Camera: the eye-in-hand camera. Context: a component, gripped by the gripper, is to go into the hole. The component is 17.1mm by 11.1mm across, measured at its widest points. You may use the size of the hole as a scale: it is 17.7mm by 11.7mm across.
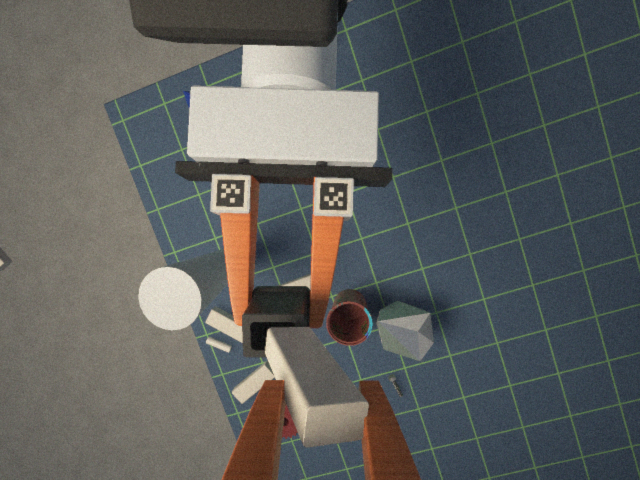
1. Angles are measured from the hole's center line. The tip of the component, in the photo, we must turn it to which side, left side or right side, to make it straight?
right

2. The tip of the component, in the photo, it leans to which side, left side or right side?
left

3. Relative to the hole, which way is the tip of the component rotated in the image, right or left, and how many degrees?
Left, 19 degrees

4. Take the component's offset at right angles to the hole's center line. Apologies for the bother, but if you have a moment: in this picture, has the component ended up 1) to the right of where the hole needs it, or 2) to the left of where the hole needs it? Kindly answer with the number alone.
1

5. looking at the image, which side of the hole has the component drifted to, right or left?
right

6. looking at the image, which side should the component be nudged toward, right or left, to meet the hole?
left

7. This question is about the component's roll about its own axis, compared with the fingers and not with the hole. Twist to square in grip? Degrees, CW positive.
-7°

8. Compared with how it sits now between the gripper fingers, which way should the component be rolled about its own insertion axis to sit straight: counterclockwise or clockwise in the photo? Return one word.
counterclockwise

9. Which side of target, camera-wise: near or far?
Near.

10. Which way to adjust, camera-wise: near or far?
Far.

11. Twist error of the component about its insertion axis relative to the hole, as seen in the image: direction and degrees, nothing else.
clockwise 7°

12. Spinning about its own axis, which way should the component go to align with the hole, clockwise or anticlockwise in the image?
It should go anticlockwise.
